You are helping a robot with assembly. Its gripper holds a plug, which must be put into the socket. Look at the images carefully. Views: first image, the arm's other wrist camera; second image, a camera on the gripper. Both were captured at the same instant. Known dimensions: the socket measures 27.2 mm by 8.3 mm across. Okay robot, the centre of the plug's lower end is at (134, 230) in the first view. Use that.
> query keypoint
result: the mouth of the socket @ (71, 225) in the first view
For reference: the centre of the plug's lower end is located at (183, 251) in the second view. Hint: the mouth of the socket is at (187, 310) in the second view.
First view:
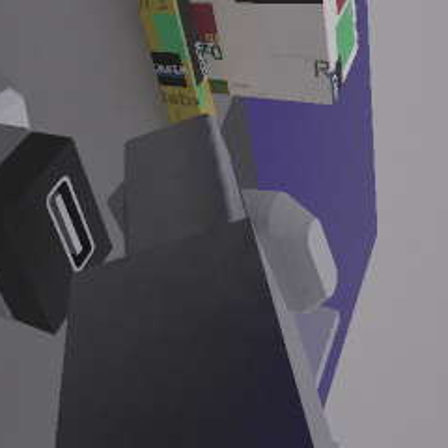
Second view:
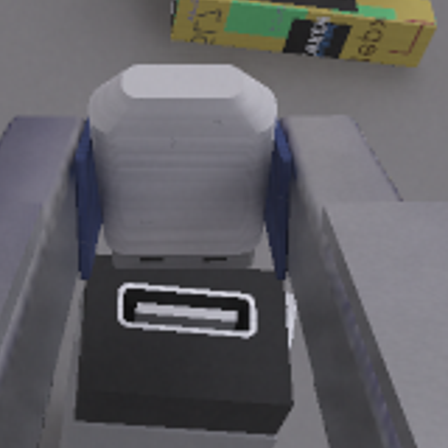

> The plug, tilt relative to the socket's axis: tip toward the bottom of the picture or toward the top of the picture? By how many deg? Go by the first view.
down, 4 degrees

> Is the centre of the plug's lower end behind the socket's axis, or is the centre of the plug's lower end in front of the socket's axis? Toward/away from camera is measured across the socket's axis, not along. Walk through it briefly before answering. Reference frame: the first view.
The first view: tip at (134, 230), socket at (71, 225)
The second view: tip at (183, 251), socket at (187, 310)
Let g be the gap along the axis, d the offset away from the first view's camera, and s the offset downward in the first view
s ≈ -2.6 mm
In the first view it looks 15.6 mm out along the axis: 0.82 g + 0.57 d + 0.01 s = 15.6
In the second view it looks -4.4 mm across the axis (right is positive): 0.6 d + 0.8 s = -4.4
Solving: g = 21.7 mm, d = -3.9 mm
So: in front

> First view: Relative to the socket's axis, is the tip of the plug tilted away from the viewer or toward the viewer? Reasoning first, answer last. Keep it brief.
Tip at (134, 230)
30 mm back along its center line: (242, 246)
If it were straight, that would be at (249, 259)
The difference has a component of 7.2 px toward the viewer
At about 1.55 px/mm, that's 7.2 / 1.55 = 4.6 mm
Its back end leans asin(4.6 / 30) = 9° that way, so its tip points away from the viewer
So: away

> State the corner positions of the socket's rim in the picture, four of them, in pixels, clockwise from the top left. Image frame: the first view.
(65, 178), (92, 248), (77, 270), (47, 199)

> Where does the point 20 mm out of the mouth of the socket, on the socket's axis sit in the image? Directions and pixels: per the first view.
(134, 241)

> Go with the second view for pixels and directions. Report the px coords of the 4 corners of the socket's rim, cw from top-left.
(124, 287), (249, 298), (251, 332), (122, 321)

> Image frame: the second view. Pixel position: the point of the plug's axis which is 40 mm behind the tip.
(182, 115)

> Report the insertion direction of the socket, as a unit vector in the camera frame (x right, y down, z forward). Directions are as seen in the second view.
[-0.18, 0.62, 0.76]

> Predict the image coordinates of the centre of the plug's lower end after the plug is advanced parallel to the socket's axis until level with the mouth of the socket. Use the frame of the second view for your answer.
(166, 308)

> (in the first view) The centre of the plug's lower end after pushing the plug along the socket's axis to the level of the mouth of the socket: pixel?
(66, 213)
